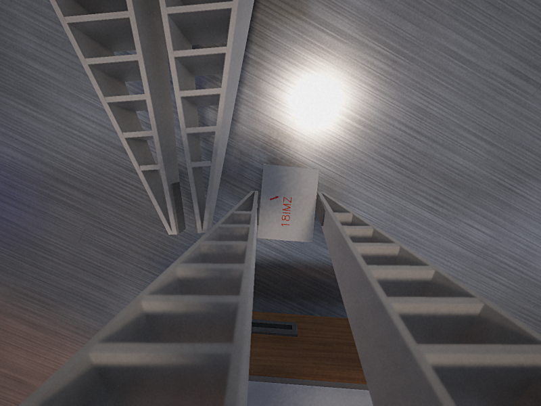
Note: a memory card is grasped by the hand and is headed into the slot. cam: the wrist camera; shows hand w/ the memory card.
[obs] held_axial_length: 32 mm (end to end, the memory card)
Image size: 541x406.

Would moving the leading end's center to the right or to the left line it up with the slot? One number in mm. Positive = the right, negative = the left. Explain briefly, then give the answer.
Leading end at (284, 240), slot at (266, 325)
Gap along the axis ≈ 44.5 mm
Pushed straight in, it lands at (278, 326)
Its miss has a component of 12.1 px to the right
Scale that way ≈ 2.08 px/mm
Offset = 12.1 / 2.08 = 5.8 mm
So: -5.8
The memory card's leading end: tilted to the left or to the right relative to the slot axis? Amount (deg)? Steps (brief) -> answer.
Leading end at (284, 240)
30 mm back along its center line: (290, 171)
If it were straight, that would be at (289, 171)
The difference has a component of 1.5 px to the right
At about 2.38 px/mm, that's 1.5 / 2.38 = 0.6 mm
Its tail end leans asin(0.6 / 30) = 1° that way, so its leading end points to the left
So: 1 degree left
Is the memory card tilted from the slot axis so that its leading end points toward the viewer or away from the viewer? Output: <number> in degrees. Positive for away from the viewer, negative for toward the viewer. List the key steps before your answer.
If it were straight, the memory card would be seen about 67° from end-on
It's seen about 81° from end-on
Its tail end leans 81 - 67 = 14° away from the viewer, so its leading end points toward the viewer
So: -14
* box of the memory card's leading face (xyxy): [257, 237, 312, 242]
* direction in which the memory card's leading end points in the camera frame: [-0.09, 1.00, 0.02]
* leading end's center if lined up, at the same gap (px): (271, 239)
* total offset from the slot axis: 5.8 mm
